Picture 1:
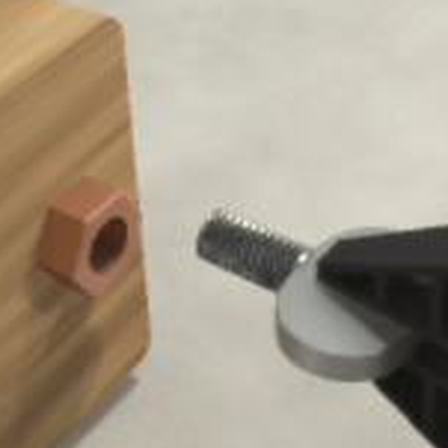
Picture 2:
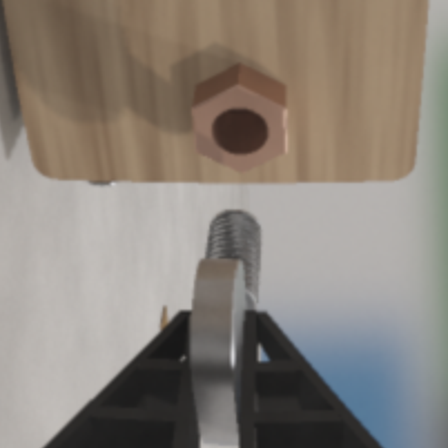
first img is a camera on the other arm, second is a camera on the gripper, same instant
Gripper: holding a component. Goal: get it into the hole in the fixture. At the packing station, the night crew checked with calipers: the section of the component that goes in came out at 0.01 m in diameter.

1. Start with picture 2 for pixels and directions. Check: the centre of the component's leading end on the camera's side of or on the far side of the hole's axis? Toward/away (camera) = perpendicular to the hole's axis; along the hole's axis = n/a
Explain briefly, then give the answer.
Picture 2: tip at (235, 228), hole at (239, 131)
Picture 1: tip at (210, 233), hole at (109, 245)
Let g be the gap along the axis, d the offset away from picture 2's camera, and s the offset to the right in picture 2
s ≈ 0.4 mm
In picture 2 it looks 17.7 mm out along the axis: 0.57 g + 0.82 d = 17.7
In picture 1 it looks 15.5 mm out along the axis: 0.86 g + 0.38 d - 0.35 s = 15.5
Solving: g = 12.5 mm, d = 12.9 mm
Final answer: Far side

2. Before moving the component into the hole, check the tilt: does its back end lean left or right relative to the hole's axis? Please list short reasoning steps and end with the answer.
Tip at (235, 228)
30 mm back along its center line: (223, 351)
If it were straight, that would be at (229, 352)
The difference has a component of 6.5 px left
At about 6.46 px/mm, that's 6.5 / 6.46 = 1.0 mm
Its back end leans asin(1.0 / 30) = 2° that way, so its tip points right
Final answer: Left
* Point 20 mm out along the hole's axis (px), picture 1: (202, 286)
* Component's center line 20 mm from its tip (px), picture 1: (307, 276)
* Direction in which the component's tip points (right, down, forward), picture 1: [-0.82, -0.36, 0.45]
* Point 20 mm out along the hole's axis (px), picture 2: (235, 199)
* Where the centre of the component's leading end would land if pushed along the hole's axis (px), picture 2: (238, 186)
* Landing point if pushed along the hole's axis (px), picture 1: (153, 210)
